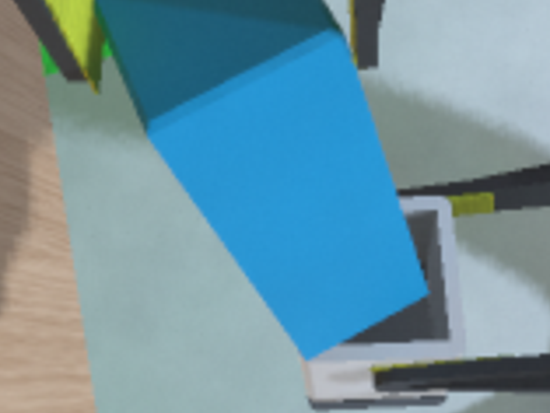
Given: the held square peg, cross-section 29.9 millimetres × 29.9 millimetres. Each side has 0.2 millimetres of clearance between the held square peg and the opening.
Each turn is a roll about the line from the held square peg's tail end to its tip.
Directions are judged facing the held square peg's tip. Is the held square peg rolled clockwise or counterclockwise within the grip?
clockwise

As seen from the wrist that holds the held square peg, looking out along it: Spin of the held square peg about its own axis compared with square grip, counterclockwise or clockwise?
counterclockwise

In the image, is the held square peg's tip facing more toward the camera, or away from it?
away

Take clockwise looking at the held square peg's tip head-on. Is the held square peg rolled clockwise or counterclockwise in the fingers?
clockwise
